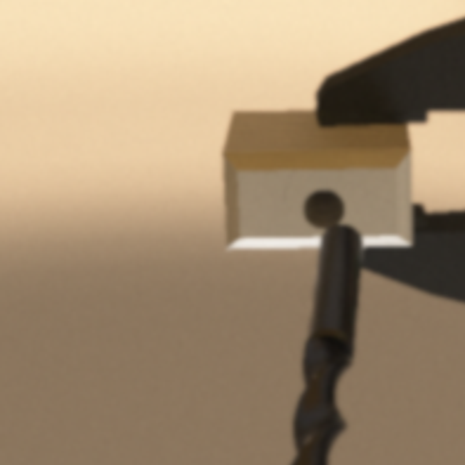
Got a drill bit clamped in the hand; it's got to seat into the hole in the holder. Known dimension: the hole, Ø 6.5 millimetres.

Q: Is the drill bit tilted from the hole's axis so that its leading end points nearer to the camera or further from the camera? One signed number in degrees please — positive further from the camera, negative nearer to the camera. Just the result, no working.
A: -2
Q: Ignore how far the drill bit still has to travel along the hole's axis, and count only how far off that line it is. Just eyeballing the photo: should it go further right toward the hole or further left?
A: It should go further left.
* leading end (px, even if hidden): (341, 242)
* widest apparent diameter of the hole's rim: 42 px
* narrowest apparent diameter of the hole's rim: 40 px
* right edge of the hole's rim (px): (345, 209)
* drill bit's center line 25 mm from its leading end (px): (333, 314)
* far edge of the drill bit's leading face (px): (341, 258)
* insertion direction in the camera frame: [-0.01, -0.36, 0.93]
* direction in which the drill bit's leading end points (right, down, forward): [0.04, -0.39, 0.92]
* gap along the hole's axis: 14.8 mm
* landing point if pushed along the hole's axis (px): (341, 209)
